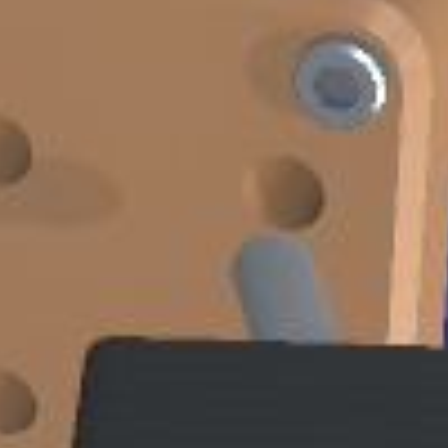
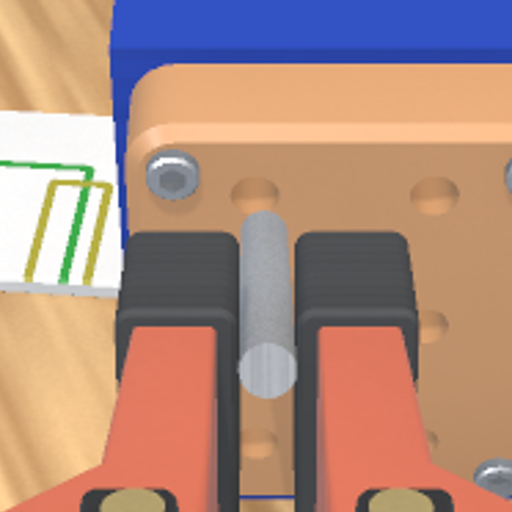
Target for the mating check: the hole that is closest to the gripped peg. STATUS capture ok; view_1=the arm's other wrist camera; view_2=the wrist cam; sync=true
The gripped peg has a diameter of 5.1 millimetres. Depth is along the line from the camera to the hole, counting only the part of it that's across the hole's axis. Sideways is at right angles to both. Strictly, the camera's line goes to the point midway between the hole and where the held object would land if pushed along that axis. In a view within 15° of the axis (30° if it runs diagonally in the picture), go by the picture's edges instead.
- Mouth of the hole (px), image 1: [283, 193]
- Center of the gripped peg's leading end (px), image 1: [271, 267]
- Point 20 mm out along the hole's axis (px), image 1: [197, 346]
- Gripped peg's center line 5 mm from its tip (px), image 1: [284, 308]
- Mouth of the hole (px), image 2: [255, 195]
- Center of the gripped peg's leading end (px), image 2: [263, 233]
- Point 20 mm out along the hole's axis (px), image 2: [254, 318]
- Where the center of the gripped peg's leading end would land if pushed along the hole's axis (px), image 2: [264, 186]
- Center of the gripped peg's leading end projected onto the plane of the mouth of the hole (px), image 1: [302, 210]
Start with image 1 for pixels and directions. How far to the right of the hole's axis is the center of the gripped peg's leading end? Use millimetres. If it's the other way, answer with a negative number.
+1.6
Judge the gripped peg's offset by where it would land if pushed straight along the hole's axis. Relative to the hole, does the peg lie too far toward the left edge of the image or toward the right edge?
It lies too far toward the right edge.
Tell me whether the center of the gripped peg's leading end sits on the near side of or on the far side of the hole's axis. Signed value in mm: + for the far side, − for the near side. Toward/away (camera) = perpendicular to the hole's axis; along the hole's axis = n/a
+0.4
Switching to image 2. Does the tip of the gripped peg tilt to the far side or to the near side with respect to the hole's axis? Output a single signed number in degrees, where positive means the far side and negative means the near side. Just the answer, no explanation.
+25
